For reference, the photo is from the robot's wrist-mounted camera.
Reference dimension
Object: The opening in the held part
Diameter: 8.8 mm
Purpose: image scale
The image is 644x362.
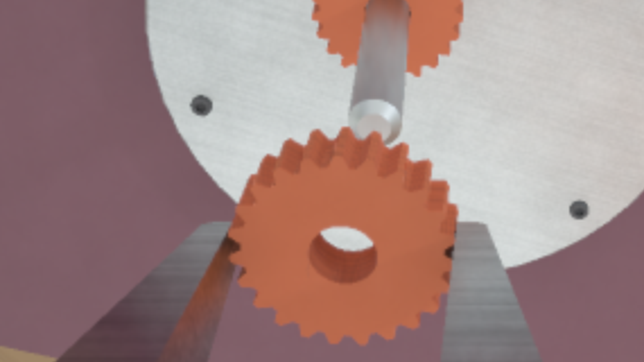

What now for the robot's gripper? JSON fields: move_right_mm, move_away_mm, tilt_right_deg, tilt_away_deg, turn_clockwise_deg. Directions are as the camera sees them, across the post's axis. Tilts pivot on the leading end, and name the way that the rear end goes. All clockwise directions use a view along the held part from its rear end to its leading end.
{"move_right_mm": 1.6, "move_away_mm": 1.5, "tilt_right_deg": 3, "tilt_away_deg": -1, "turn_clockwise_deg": 0}
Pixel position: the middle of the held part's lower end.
(350, 223)
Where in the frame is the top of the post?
(374, 128)
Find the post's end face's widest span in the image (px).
34 px
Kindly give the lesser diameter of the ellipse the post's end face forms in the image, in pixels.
29 px
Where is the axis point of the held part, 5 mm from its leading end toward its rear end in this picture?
(345, 244)
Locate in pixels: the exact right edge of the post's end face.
(390, 130)
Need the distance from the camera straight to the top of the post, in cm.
17.8 cm
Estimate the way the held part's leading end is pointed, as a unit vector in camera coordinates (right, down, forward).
[0.00, -0.52, 0.85]
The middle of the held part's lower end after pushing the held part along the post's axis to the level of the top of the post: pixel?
(365, 118)
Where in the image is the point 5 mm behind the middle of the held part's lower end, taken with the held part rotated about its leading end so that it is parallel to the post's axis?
(348, 244)
